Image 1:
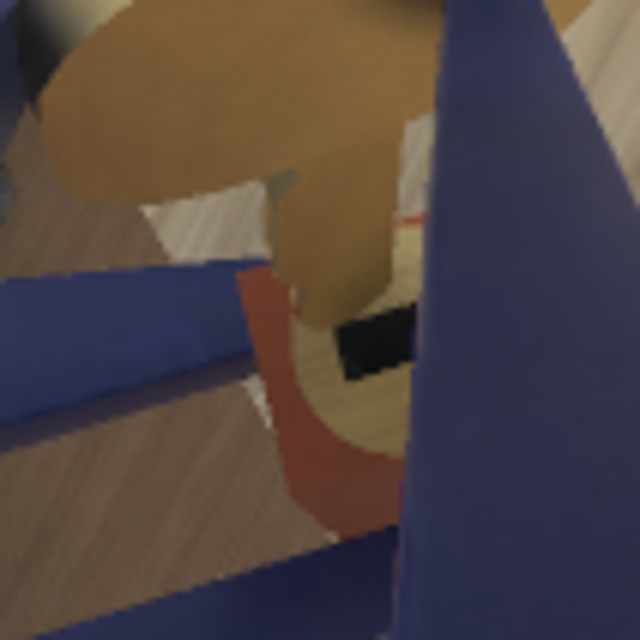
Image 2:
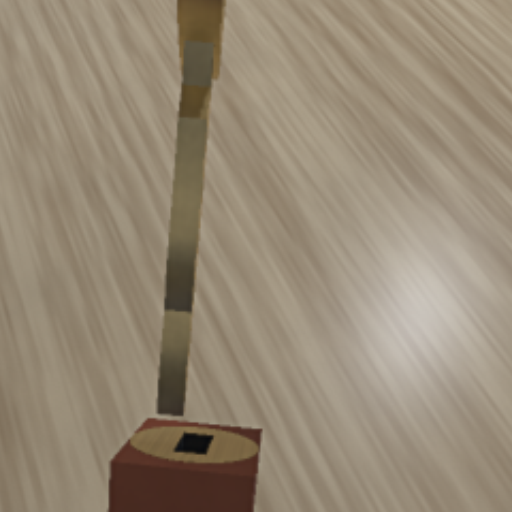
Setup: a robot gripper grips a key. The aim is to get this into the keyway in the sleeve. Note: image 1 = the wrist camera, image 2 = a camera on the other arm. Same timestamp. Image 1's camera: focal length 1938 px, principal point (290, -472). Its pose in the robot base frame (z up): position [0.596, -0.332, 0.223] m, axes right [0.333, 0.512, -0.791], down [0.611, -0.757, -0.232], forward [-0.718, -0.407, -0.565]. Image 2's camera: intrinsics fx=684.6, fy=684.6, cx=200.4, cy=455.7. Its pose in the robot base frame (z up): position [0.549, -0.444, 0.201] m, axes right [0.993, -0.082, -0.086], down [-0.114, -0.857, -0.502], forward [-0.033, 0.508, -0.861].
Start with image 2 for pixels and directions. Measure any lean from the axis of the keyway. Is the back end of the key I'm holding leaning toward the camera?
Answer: No.

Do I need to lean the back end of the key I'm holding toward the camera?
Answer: Yes.

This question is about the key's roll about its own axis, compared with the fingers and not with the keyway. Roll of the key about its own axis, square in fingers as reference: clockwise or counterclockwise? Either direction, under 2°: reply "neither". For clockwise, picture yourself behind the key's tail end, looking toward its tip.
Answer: Counterclockwise

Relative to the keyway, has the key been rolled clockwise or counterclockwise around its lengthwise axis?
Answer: Counterclockwise

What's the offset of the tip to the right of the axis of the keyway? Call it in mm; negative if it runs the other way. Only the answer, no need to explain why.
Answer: -2

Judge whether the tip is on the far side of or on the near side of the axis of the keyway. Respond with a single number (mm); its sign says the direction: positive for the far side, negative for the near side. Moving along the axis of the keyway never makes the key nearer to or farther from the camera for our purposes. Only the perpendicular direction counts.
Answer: -3

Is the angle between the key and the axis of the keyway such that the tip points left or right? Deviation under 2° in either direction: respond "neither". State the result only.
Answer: neither
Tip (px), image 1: (328, 304)
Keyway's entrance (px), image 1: (398, 336)
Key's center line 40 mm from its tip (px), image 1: (327, 28)
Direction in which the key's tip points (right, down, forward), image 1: [0.02, 0.60, 0.80]
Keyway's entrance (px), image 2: (194, 443)
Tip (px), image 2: (170, 414)
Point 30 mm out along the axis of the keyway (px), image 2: (219, 99)
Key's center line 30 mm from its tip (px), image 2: (198, 62)
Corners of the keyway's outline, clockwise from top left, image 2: (183, 432), (214, 435), (206, 455), (172, 452)
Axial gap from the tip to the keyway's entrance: 3 mm
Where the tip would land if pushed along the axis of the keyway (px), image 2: (168, 450)
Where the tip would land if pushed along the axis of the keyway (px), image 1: (337, 317)
